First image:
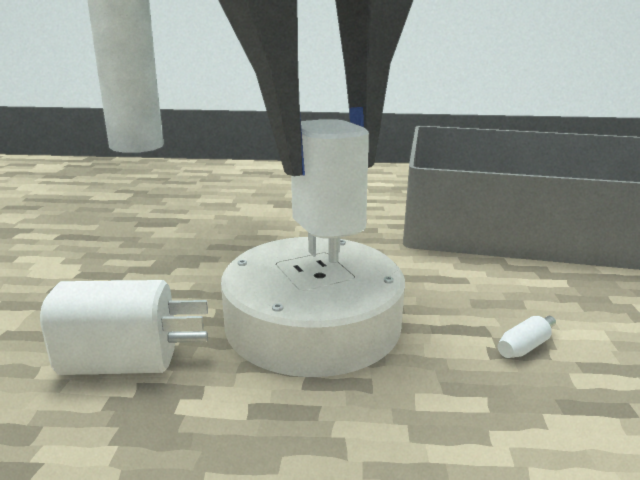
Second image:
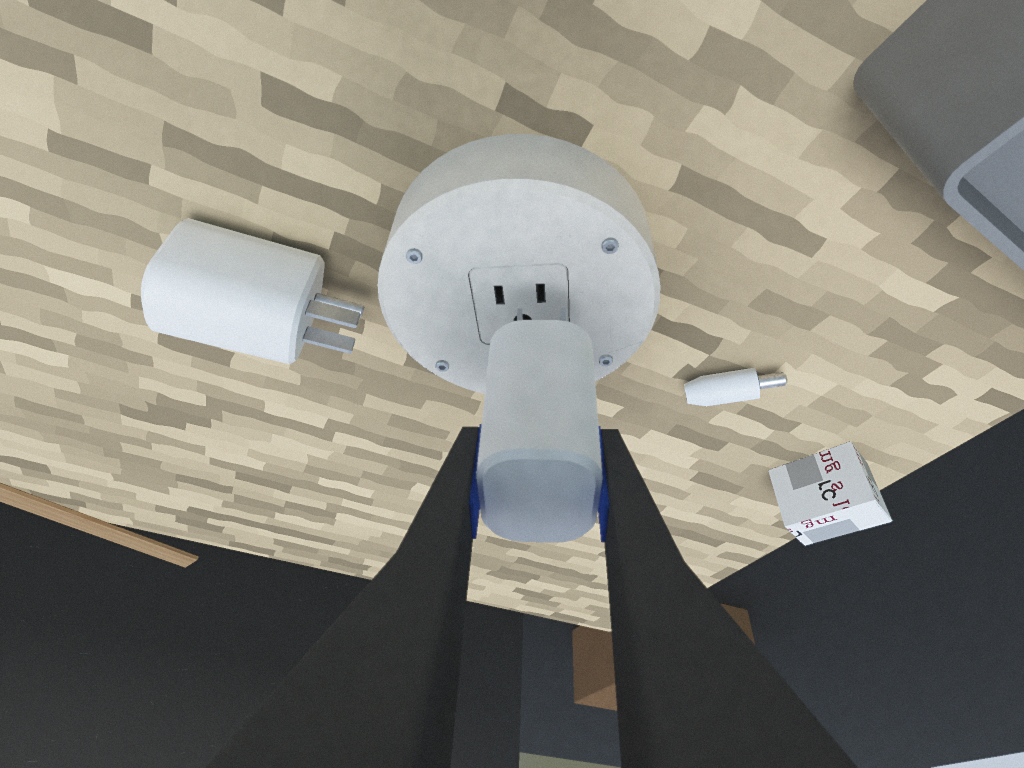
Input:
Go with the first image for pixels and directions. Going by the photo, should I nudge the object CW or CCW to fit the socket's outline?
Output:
Nudge it 3.7° CCW.
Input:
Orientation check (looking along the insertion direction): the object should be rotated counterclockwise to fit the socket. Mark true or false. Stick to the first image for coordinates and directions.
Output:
True
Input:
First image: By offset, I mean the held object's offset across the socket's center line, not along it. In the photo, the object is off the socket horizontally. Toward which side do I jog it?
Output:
The left side
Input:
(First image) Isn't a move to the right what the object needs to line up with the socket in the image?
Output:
No
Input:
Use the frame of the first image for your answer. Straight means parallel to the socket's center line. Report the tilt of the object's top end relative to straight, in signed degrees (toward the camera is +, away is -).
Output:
-2.1°
